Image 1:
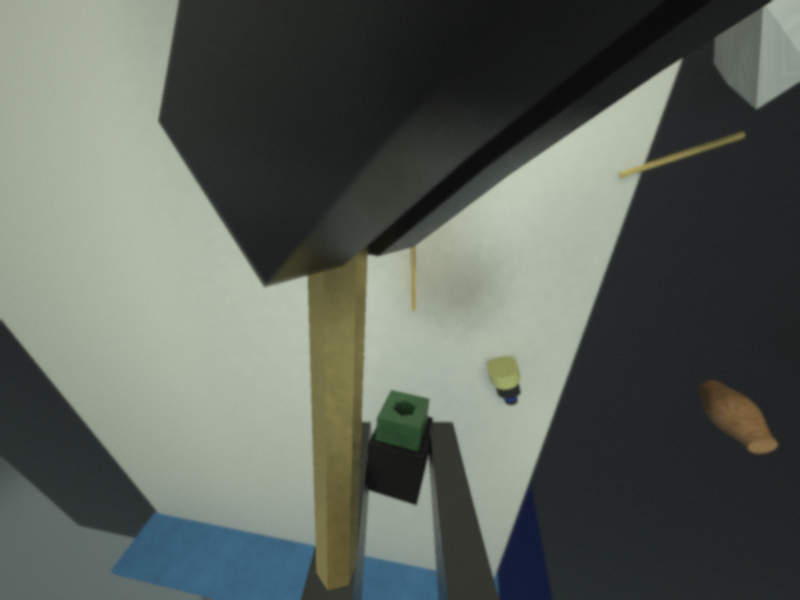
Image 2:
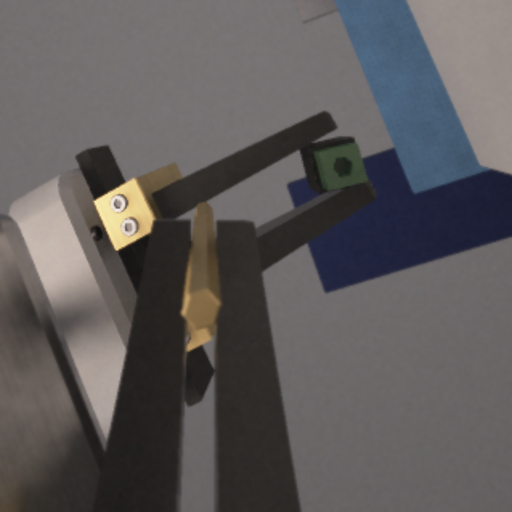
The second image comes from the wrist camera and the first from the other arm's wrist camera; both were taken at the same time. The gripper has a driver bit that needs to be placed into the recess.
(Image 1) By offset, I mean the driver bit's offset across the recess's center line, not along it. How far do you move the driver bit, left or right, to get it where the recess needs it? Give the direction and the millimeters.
10 mm right

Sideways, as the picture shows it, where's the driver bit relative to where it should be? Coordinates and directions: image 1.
Too far left

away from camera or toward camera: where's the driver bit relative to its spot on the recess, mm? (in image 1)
toward camera, 42 mm

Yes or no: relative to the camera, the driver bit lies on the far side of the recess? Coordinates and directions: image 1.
No

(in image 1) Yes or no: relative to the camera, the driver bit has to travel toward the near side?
No
